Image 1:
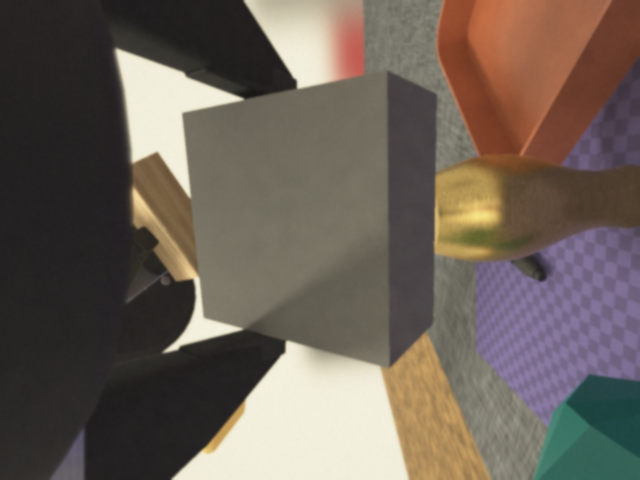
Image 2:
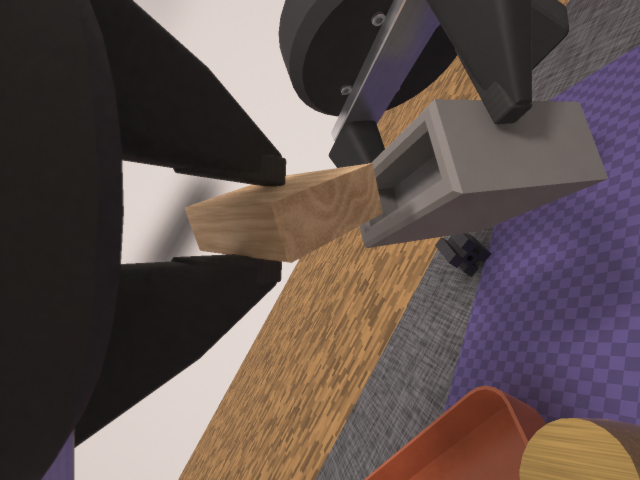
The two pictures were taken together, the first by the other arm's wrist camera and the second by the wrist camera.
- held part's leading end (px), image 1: (178, 214)
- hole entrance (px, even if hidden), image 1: (226, 216)
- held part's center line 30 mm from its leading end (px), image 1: (161, 227)
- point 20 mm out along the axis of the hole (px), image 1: (187, 214)
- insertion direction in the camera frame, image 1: [0.83, 0.07, -0.56]
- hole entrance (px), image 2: (390, 186)
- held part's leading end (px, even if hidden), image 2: (323, 192)
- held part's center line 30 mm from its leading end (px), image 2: (247, 224)
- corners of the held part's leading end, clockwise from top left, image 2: (276, 178), (372, 164), (382, 210), (286, 213)
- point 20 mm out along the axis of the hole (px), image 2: (337, 190)
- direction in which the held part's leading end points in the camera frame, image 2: [0.69, -0.38, 0.62]
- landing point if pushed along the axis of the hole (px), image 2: (390, 186)
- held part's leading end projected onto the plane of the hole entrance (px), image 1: (226, 216)

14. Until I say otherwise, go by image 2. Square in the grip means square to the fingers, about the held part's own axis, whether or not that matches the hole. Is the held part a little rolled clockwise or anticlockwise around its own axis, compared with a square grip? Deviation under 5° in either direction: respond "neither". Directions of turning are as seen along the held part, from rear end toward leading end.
neither

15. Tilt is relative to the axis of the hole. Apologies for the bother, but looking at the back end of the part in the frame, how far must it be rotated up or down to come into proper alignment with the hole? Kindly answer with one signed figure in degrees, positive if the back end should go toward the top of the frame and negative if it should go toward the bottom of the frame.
+13°

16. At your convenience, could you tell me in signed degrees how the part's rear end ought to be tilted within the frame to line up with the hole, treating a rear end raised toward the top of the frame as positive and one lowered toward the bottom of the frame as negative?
+13°

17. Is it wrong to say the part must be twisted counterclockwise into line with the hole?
No

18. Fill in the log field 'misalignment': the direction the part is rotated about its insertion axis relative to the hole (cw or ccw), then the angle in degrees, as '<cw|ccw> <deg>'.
cw 23

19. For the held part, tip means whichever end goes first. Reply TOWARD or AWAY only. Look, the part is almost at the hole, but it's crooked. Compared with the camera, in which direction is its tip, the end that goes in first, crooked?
AWAY

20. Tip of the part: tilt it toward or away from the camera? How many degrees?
Toward, 21°

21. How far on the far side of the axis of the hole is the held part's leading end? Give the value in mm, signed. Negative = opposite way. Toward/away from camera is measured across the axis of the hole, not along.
-0.1

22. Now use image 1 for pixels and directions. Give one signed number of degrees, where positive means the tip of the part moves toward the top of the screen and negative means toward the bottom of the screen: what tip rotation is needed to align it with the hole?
-11

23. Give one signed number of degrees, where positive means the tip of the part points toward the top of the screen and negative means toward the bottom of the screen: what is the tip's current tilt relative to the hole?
11
